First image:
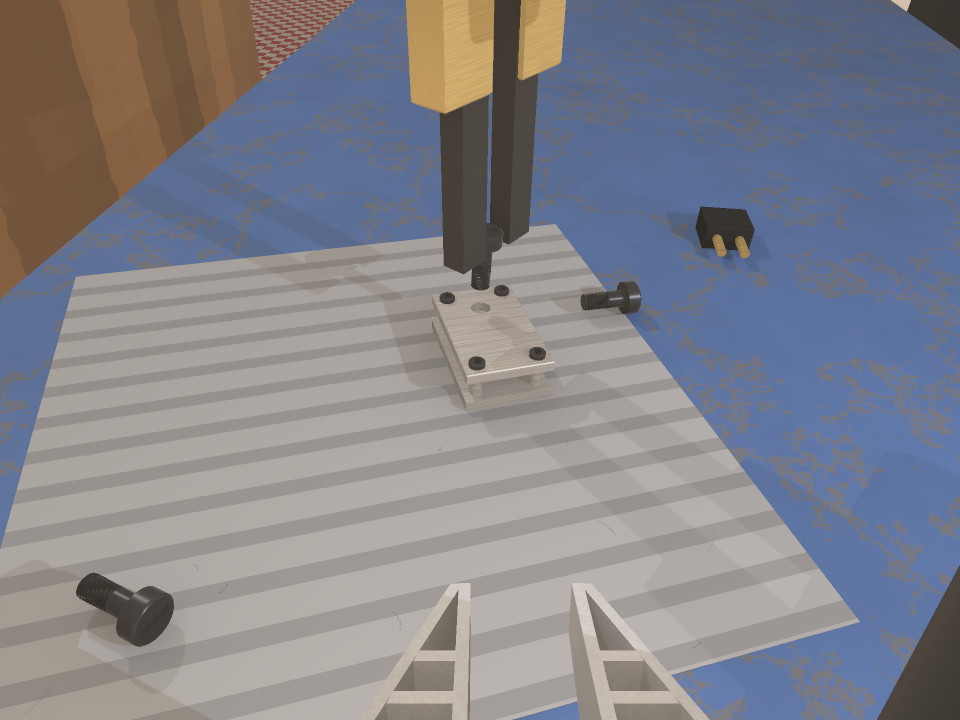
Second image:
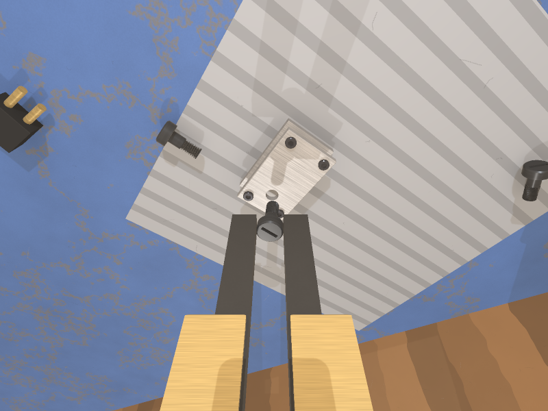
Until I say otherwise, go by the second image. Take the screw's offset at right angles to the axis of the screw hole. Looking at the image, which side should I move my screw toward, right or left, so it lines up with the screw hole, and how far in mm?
Left, 1 mm
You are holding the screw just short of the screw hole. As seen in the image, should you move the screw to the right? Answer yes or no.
No
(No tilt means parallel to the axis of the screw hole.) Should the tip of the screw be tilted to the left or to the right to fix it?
The tip should be tilted to the left.
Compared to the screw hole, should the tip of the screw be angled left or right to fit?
Left.
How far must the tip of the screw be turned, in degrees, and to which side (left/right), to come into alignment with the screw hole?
2 degrees, left
